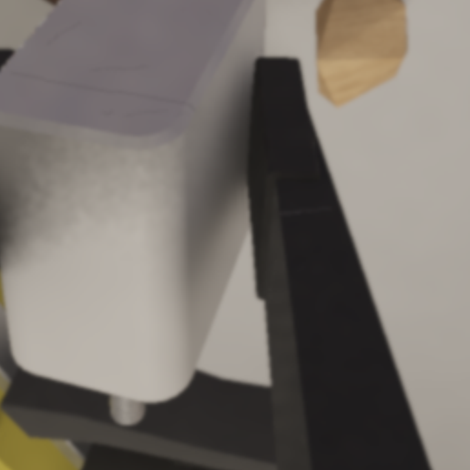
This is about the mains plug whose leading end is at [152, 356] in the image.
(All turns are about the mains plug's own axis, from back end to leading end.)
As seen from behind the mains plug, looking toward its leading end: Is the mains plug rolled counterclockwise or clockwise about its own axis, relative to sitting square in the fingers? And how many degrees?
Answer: 18° clockwise

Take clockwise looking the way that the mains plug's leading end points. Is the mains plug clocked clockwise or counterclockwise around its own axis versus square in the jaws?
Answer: clockwise

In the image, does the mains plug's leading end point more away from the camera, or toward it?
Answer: away

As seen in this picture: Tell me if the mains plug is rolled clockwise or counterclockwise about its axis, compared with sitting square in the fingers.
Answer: clockwise

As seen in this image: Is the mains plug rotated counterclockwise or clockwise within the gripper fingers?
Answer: clockwise
